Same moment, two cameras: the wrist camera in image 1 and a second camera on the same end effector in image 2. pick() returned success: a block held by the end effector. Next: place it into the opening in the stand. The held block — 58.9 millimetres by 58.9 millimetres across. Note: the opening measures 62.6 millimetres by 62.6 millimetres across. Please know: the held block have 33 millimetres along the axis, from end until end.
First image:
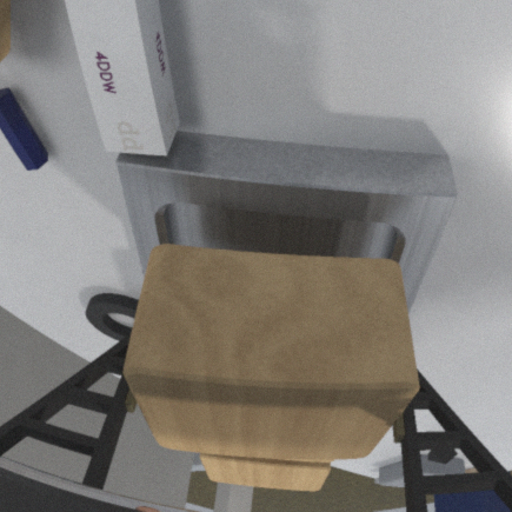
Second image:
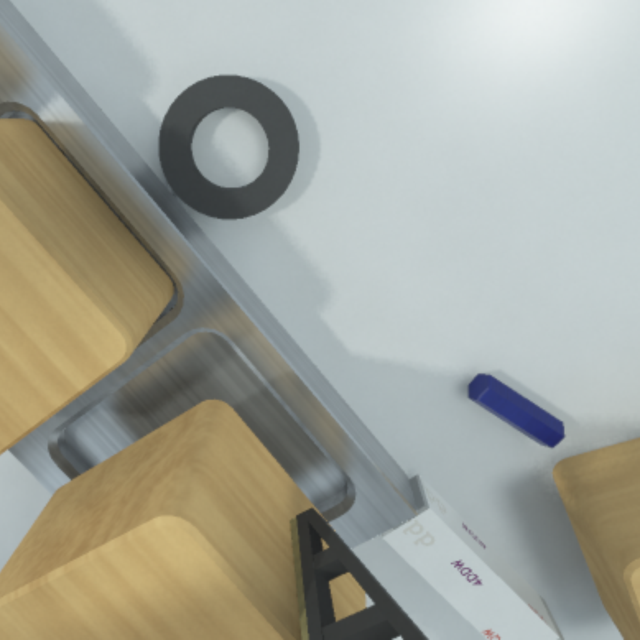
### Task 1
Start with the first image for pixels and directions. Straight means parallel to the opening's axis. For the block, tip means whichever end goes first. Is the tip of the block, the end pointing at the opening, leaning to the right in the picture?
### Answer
No
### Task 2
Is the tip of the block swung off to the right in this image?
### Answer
No.
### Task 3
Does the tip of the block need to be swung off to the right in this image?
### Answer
Yes.
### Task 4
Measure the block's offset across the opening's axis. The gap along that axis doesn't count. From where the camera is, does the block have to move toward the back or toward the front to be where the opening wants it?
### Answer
back
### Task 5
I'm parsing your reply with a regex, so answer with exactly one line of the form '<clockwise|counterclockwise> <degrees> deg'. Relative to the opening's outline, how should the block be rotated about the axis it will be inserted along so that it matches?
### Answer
counterclockwise 1.6 deg
